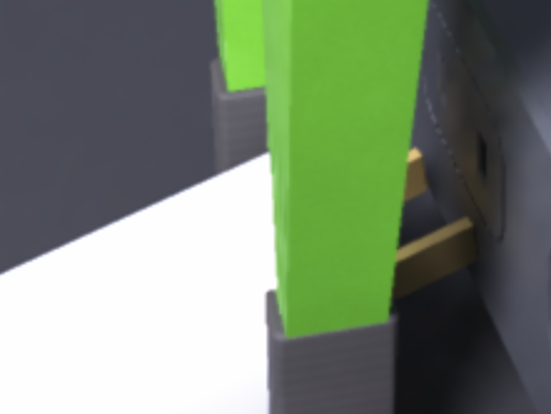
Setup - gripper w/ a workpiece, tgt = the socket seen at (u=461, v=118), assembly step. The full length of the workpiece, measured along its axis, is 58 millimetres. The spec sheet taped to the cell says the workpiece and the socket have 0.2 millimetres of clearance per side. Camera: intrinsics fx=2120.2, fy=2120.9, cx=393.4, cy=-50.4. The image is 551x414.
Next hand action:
Swing the workpiece's tail end 9° toward the top of the picture and 2° to the far side, pivoting on its tip. Turn it 3° clockwise, as seen from its tail end. Move the workpiece 0.89 cm toward the top of the picture and 1.26 cm to the near side. Then guide it straight in.
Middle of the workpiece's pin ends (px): (449, 202)
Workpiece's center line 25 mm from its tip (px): (259, 292)
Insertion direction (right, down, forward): [0.94, -0.25, 0.22]
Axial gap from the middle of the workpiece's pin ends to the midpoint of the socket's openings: 0.13 cm
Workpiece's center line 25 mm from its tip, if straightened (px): (247, 261)
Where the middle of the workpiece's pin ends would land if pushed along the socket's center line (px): (459, 199)
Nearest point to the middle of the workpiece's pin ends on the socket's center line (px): (450, 121)
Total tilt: 9°
